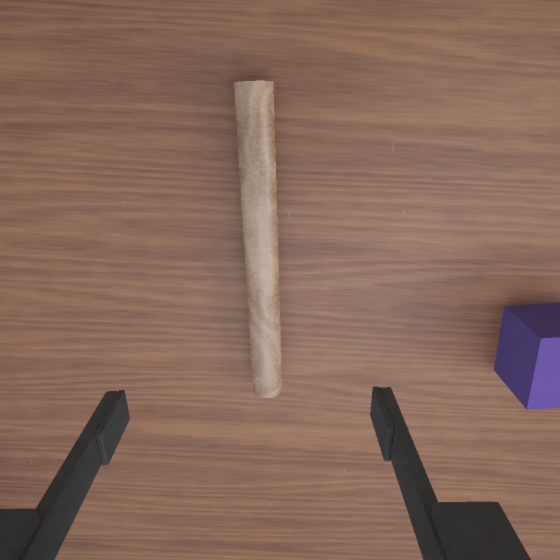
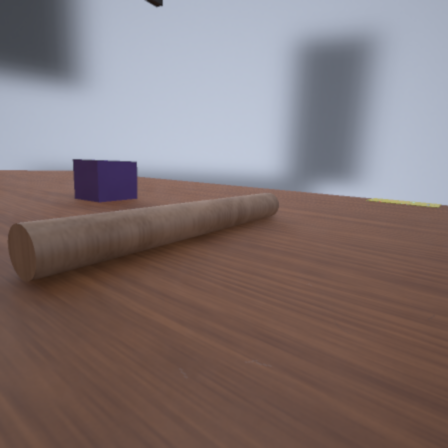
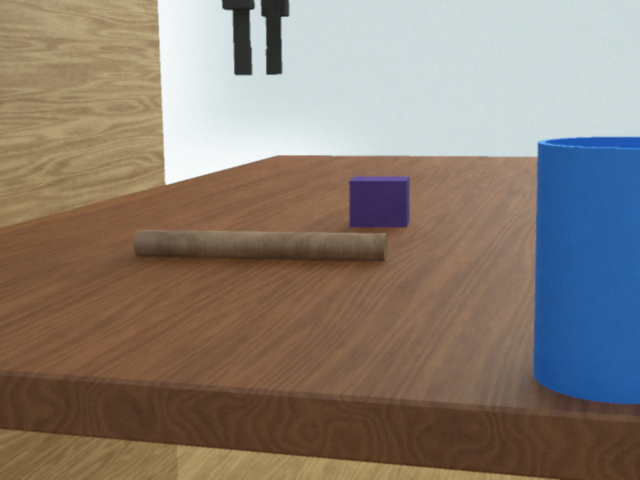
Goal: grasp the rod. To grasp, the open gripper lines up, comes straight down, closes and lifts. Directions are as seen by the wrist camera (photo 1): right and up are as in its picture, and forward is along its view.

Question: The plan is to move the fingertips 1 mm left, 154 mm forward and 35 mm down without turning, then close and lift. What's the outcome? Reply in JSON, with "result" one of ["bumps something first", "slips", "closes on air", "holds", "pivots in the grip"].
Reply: {"result": "holds"}

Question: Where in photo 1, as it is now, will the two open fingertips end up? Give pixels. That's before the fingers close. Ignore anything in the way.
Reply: (208, 387) and (321, 385)

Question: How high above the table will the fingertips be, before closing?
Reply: 9 mm
